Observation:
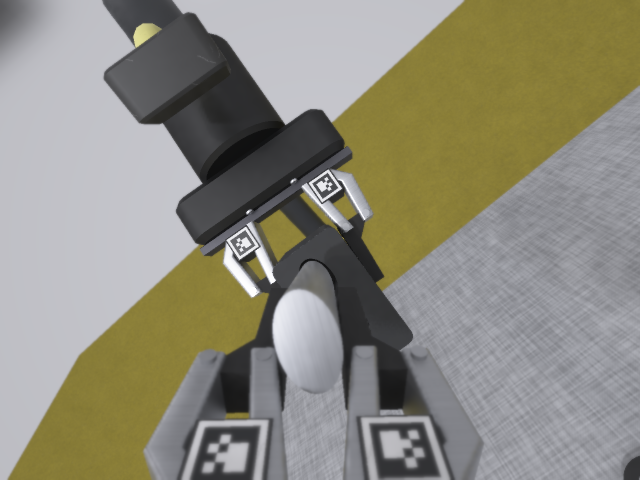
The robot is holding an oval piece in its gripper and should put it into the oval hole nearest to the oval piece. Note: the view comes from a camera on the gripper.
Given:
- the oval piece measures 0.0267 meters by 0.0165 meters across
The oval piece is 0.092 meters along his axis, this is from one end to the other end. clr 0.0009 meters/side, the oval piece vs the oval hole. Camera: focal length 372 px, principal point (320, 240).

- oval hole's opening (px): (318, 280)
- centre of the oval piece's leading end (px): (316, 287)
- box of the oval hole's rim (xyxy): [299, 258, 338, 302]
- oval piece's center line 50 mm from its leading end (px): (313, 307)
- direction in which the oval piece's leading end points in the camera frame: [0.02, -0.02, 1.00]

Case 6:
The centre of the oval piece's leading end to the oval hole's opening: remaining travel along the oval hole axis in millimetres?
Hard to tell when looking along the axis: probably 14 to 36 mm. A look from the side would settle it.
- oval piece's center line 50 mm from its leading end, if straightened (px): (317, 313)
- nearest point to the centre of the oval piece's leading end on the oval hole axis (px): (319, 290)
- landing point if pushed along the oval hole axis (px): (316, 278)

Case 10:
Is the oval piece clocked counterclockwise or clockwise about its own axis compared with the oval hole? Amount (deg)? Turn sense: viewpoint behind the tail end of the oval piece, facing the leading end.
clockwise, 21°

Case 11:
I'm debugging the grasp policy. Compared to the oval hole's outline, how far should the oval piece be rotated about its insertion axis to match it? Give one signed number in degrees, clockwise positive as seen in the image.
-21°

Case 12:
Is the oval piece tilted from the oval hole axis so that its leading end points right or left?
right

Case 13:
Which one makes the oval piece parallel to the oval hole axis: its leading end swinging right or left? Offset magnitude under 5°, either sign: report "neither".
neither

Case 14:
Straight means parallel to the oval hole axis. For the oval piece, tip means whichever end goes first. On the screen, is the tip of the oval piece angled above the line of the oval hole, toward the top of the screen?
No

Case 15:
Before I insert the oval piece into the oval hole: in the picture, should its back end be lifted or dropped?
Dropped

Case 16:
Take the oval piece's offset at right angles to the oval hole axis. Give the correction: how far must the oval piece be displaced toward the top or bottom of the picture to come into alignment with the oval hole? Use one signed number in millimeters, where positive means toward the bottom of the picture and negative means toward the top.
+1.5 mm

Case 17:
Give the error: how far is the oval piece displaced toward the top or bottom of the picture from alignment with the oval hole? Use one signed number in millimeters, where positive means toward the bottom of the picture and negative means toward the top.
-1.5 mm

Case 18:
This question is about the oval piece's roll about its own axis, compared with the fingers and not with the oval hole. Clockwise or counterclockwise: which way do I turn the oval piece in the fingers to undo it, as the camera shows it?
clockwise
